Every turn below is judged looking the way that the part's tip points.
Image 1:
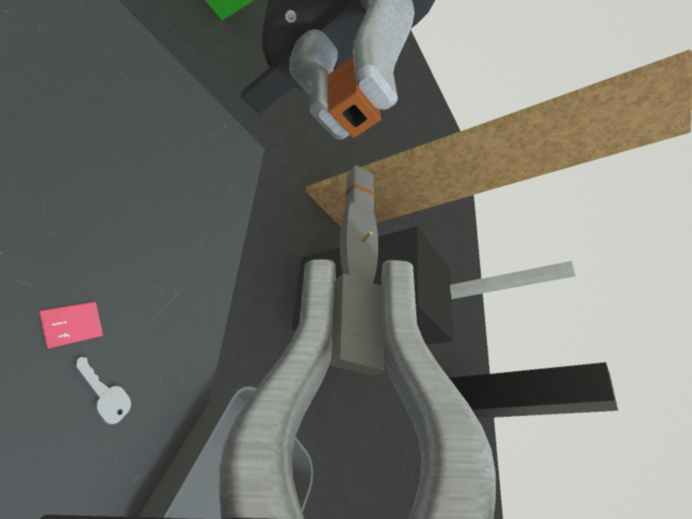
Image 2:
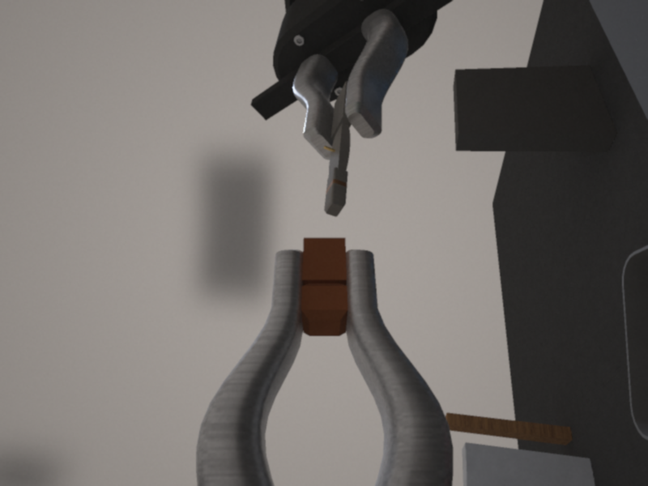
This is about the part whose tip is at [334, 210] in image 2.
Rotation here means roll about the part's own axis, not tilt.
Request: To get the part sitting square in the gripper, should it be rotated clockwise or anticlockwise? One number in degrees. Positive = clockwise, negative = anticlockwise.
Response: -31
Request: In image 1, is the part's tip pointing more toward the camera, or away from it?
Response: Away
